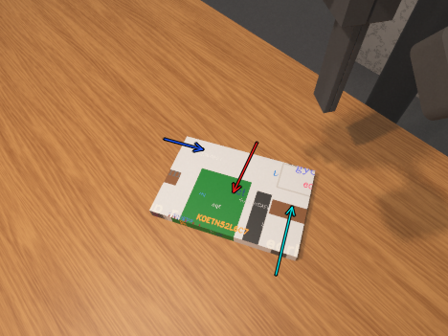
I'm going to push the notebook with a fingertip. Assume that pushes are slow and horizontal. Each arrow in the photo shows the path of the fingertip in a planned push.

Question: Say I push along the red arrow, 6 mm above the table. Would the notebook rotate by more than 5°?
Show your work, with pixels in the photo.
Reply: The push goes from [256, 142] to [233, 192].
In the photo, it goes mostly down.
The center of mass is at [235, 192].
The push's line passes through the center of mass.
Pushing down, through the center of mass, slides it with almost no turn.
Answer: No
